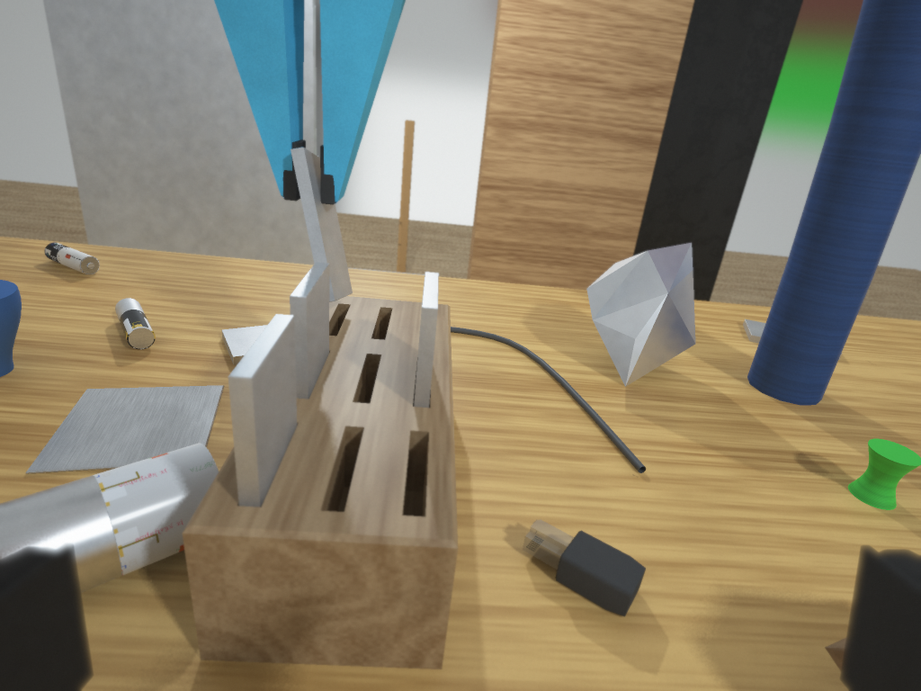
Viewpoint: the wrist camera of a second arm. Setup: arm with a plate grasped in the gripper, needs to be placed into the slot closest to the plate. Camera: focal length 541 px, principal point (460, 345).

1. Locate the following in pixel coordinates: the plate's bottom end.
(338, 297)

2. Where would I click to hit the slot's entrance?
(337, 318)

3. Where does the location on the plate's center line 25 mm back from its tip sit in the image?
(327, 243)

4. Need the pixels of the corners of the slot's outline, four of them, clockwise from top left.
(338, 303), (350, 304), (336, 336), (322, 334)

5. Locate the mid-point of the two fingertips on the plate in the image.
(313, 199)

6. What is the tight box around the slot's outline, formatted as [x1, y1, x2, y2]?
[322, 303, 350, 336]

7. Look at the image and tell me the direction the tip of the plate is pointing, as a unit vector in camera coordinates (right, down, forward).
[0.16, 0.97, 0.18]

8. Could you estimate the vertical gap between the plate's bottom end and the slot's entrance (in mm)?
12.7

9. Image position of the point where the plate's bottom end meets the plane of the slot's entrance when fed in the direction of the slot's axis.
(338, 323)

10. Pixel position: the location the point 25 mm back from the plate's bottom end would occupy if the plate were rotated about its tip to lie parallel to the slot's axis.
(339, 244)

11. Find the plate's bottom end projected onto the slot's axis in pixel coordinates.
(338, 293)

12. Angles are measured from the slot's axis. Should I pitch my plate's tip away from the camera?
Yes.

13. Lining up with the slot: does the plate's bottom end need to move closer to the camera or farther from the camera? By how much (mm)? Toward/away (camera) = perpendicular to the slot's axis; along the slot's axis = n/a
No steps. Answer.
5.7 mm farther

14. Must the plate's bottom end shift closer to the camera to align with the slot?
no

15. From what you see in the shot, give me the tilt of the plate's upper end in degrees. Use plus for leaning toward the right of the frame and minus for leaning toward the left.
-12°

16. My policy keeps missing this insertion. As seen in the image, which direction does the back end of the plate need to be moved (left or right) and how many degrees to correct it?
Right, 12 degrees
